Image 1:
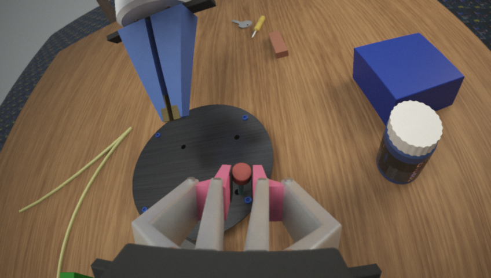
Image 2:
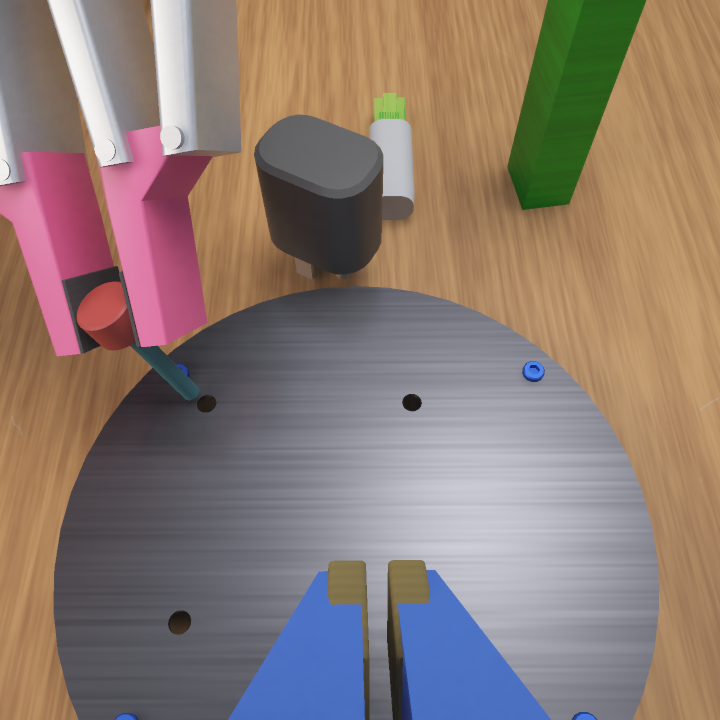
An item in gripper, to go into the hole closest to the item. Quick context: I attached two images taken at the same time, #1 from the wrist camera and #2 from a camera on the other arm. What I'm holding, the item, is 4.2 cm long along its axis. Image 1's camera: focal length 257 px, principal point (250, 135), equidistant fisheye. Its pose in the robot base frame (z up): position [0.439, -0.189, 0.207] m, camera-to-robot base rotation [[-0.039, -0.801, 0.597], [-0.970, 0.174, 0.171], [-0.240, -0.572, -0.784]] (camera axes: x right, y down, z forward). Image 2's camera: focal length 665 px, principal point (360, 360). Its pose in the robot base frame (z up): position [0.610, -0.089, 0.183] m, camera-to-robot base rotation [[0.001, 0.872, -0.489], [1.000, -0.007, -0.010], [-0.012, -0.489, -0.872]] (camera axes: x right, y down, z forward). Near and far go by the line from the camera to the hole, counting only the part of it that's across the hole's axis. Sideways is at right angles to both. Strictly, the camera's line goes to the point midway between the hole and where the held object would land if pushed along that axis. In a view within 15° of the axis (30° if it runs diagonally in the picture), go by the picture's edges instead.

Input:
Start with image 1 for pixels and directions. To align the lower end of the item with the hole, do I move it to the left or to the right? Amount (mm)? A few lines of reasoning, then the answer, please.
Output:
Tip at (240, 192), hole at (237, 191)
Gap along the axis ≈ 2.8 mm
Pushed straight in, it lands at (241, 193)
Its miss has a component of 4.3 px to the right
Scale that way ≈ 1.14 px/mm
Offset = 4.3 / 1.14 = 3.8 mm
Answer: 3.8 mm left
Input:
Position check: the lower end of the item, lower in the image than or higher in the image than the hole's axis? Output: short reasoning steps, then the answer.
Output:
Tip at (240, 192), hole at (237, 191)
Gap along the axis ≈ 2.8 mm
Pushed straight in, it lands at (241, 193)
Its miss has a component of 2.0 px toward the bottom of the picture
Scale that way ≈ 1.08 px/mm
Offset = 2.0 / 1.08 = 1.9 mm
Answer: Lower
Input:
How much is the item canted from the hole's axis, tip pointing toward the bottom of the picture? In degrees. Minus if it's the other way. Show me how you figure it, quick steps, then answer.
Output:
Tip at (240, 192)
30 mm back along its center line: (241, 178)
If it were straight, that would be at (229, 176)
The difference has a component of 2.2 px toward the bottom of the picture
At about 1.22 px/mm, that's 2.2 / 1.22 = 1.8 mm
Its top leans asin(1.8 / 30) = 3° that way, so its tip points toward the top of the picture
Answer: -3
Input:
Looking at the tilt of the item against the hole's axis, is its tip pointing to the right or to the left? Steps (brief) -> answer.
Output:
Tip at (240, 192)
30 mm back along its center line: (241, 178)
If it were straight, that would be at (229, 176)
The difference has a component of 11.2 px to the right
At about 1.32 px/mm, that's 11.2 / 1.32 = 8.5 mm
Its top leans asin(8.5 / 30) = 16° that way, so its tip points to the left
Answer: Left
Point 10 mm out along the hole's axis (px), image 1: (234, 187)
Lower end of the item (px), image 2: (191, 393)
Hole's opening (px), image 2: (206, 403)
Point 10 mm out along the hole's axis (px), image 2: (198, 387)
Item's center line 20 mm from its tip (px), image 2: (153, 354)
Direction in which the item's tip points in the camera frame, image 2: [0.29, 0.53, 0.80]
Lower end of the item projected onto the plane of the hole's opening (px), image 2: (194, 397)
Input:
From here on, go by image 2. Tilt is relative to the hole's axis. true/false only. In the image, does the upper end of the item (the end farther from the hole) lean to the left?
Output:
true
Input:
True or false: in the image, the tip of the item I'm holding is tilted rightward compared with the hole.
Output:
True
